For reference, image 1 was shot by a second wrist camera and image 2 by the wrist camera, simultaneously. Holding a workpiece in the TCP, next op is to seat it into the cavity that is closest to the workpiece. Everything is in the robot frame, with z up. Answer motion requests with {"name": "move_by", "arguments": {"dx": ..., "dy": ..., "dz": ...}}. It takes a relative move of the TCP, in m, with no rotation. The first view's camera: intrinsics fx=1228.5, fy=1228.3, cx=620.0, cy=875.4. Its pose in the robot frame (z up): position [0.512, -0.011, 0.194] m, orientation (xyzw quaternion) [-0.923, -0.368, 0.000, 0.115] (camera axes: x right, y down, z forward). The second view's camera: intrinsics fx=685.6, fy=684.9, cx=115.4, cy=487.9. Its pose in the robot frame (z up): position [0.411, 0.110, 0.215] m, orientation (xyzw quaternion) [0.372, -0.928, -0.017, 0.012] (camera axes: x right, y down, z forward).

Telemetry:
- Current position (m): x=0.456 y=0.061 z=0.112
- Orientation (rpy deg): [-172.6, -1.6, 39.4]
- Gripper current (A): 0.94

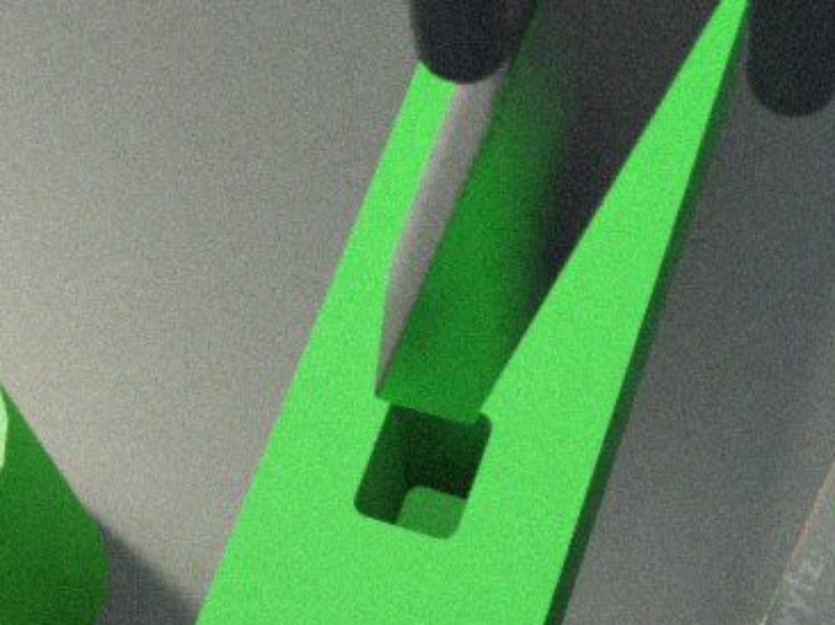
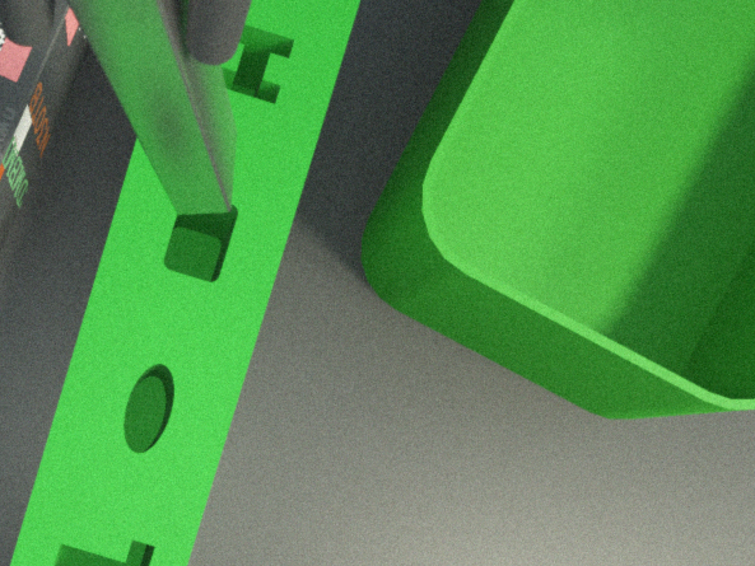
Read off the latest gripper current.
0.94 A
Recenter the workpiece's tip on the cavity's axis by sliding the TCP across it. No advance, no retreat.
{"name": "move_by", "arguments": {"dx": -0.005, "dy": 0.000, "dz": 0.000}}
